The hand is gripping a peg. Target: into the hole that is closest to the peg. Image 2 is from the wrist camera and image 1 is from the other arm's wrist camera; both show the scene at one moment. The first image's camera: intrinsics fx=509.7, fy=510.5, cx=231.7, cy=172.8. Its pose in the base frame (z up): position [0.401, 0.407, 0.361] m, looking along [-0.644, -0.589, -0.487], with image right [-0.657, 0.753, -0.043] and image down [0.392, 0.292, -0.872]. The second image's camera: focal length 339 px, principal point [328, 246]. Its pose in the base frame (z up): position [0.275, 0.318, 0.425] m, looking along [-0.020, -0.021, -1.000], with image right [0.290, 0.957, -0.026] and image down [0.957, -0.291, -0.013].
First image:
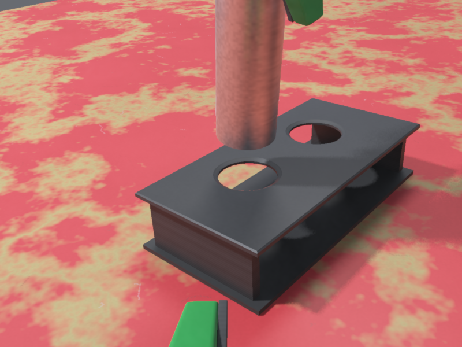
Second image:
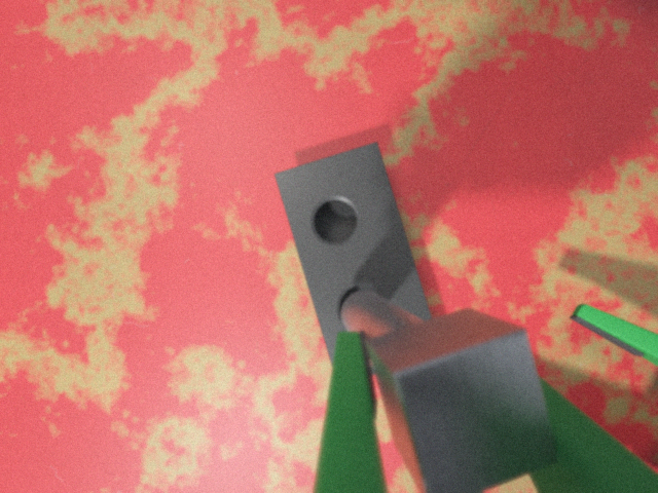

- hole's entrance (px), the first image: [247, 173]
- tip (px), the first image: [245, 133]
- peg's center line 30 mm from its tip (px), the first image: [249, 32]
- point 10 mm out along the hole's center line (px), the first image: [246, 142]
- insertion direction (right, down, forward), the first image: [0.04, 0.87, 0.49]
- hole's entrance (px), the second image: [361, 307]
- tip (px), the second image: [364, 313]
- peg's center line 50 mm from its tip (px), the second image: [415, 360]
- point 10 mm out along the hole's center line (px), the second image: [363, 311]
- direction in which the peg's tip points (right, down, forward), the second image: [-0.13, -0.01, 0.99]
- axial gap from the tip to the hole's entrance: 13.1 mm
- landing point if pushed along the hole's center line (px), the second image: [361, 307]
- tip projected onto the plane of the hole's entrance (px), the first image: [247, 173]

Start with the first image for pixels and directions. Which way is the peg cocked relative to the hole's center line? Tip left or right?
left

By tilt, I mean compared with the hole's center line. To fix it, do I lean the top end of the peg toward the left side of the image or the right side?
Left side

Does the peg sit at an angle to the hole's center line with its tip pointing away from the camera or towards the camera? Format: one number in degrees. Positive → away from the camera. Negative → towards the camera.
8

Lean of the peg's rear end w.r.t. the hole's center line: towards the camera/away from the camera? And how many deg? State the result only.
towards, 8 degrees
